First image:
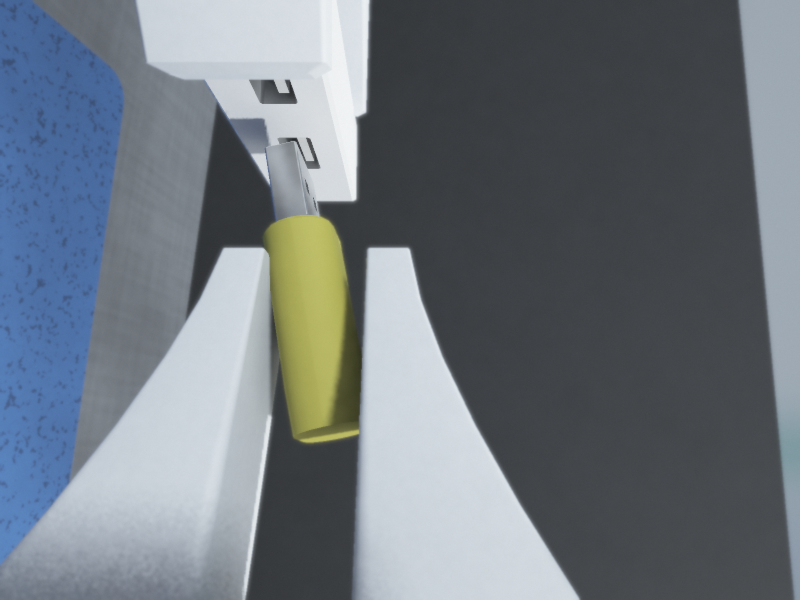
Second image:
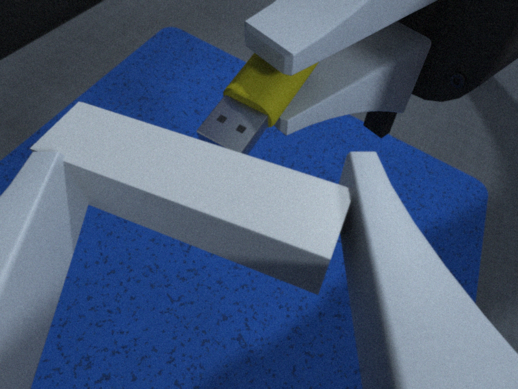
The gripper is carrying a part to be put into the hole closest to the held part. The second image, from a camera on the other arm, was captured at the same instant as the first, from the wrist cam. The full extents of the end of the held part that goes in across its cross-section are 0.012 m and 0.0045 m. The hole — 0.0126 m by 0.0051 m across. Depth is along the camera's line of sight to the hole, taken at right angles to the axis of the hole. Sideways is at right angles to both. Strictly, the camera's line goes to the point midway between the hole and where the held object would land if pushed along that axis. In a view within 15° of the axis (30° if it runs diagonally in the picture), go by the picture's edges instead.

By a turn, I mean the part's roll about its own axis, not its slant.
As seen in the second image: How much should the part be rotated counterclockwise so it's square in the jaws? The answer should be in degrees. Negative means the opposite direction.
4.3
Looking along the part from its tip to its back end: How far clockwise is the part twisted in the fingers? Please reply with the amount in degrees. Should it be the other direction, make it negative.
4.3
